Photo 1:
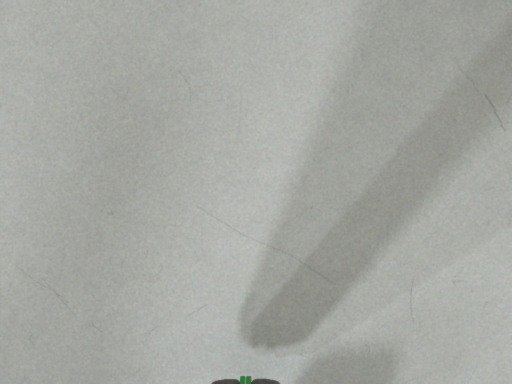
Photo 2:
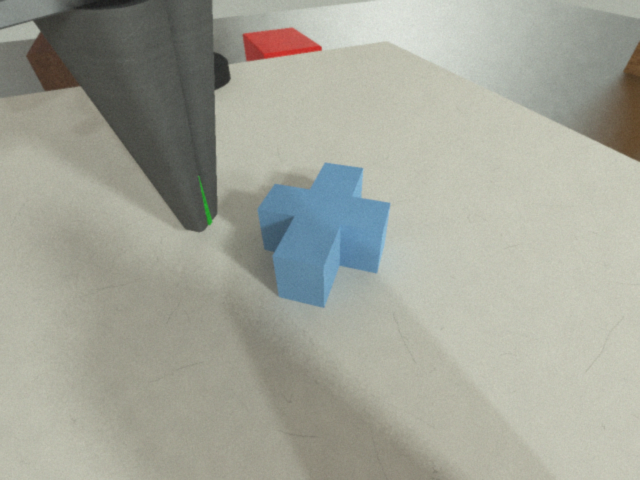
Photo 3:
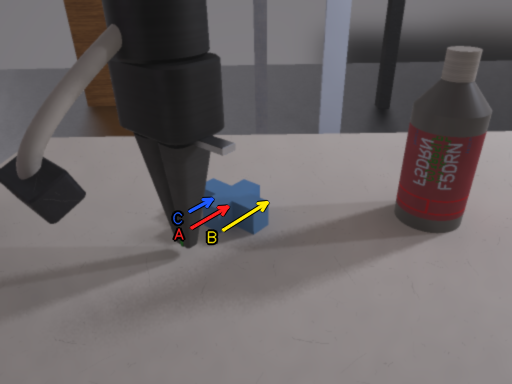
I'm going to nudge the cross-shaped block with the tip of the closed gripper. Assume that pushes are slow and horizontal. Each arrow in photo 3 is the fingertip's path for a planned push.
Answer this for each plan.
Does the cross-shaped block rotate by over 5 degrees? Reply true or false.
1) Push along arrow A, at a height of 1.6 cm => false
